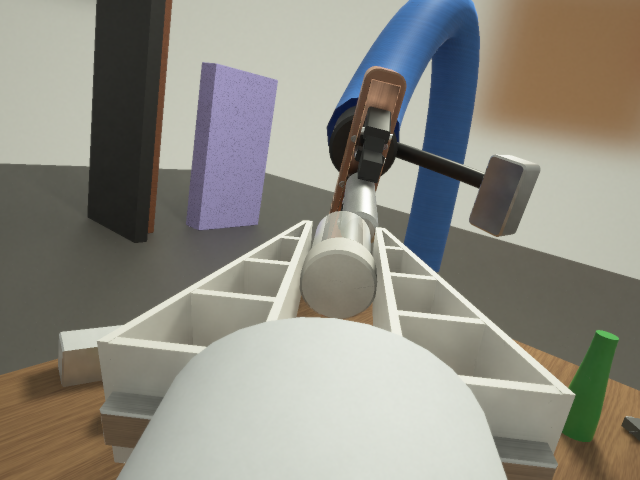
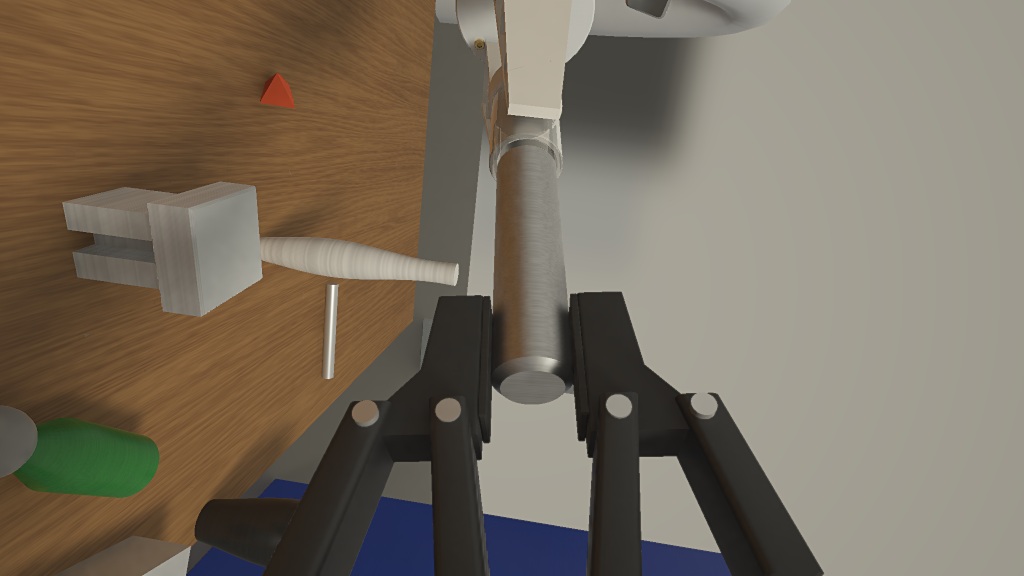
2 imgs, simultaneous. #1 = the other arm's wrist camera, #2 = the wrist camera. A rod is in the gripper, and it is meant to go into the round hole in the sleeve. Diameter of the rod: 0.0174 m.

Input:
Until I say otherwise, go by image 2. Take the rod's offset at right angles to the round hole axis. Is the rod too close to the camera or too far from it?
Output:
Too close

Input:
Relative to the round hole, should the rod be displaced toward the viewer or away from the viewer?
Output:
Away from the viewer

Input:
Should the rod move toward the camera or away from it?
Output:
away
